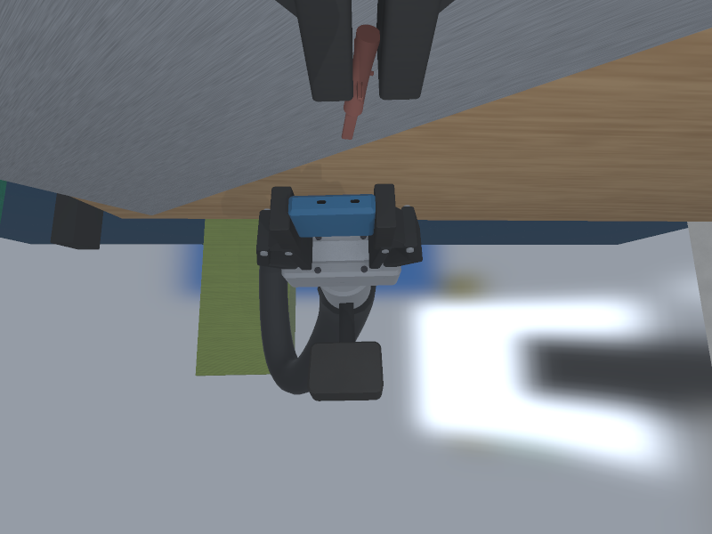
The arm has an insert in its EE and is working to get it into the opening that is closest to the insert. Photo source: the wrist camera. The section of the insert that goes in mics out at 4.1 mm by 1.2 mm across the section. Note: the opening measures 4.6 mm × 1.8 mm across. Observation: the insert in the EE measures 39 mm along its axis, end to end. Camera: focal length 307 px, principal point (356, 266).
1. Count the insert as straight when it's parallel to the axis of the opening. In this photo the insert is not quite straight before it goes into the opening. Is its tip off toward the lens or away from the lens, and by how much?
Away from the lens, 3°
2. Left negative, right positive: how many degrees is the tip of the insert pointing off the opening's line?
-11°
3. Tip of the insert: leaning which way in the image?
Left
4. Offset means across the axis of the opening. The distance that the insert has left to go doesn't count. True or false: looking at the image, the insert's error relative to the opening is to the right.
False
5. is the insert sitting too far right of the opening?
no
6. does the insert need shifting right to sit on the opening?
yes
